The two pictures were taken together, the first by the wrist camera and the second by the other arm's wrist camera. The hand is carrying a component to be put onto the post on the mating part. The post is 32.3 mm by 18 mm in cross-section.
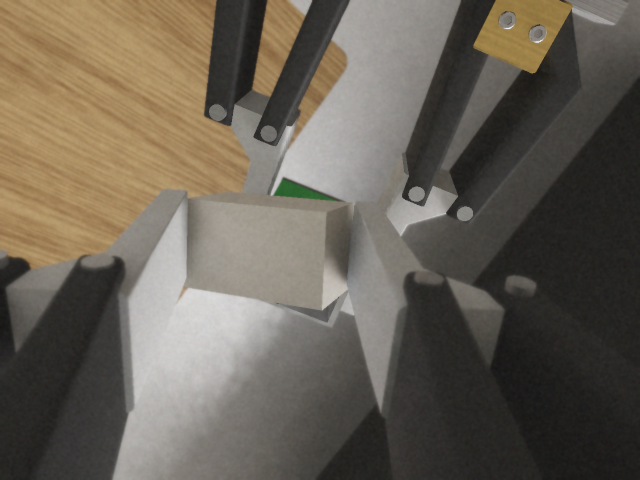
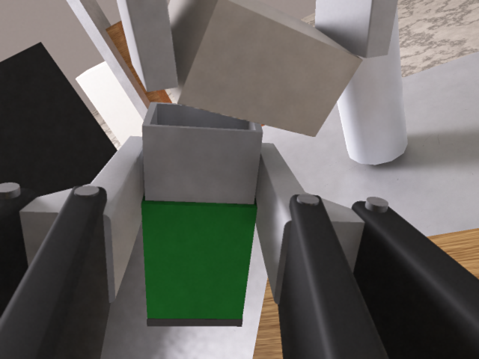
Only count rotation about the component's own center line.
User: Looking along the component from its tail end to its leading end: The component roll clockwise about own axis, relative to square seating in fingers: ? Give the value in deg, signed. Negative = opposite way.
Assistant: -2
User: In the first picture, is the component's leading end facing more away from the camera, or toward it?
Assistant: away
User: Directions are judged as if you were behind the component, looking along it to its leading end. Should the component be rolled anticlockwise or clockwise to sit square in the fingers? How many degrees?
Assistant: clockwise, 2 deg
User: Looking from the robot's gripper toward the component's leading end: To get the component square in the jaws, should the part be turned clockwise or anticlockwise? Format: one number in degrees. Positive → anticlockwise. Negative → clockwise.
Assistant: -2
